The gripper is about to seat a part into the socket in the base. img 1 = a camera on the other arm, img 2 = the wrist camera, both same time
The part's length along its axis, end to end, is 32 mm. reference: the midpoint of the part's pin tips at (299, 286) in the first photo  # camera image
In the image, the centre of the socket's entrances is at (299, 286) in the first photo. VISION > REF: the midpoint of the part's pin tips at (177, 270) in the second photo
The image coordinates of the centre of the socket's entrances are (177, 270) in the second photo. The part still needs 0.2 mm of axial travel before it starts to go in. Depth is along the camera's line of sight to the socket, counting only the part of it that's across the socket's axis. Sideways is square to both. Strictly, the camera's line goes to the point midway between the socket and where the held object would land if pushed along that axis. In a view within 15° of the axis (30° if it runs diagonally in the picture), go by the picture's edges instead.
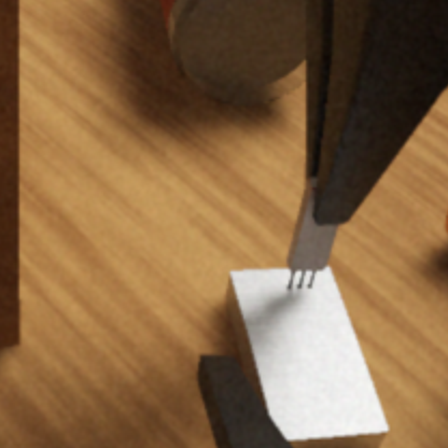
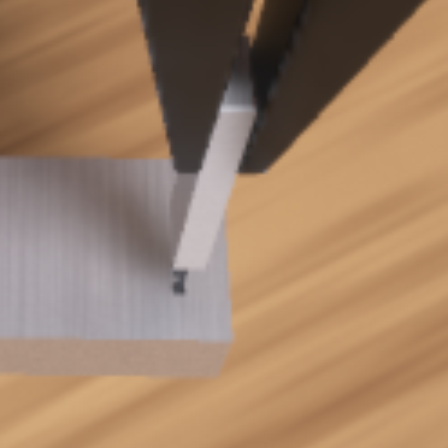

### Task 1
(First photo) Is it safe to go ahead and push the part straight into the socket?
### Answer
Yes. It's lined up and straight, so push it straight in.

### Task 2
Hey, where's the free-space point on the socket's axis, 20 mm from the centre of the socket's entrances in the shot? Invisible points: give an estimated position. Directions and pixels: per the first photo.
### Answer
(317, 223)

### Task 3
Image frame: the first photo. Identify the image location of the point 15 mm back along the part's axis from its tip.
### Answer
(313, 239)

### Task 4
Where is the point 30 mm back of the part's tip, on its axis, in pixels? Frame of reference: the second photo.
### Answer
(230, 83)

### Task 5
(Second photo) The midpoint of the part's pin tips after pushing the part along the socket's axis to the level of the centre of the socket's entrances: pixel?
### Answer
(177, 270)

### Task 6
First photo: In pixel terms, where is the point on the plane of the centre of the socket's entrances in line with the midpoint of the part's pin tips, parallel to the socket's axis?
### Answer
(299, 287)
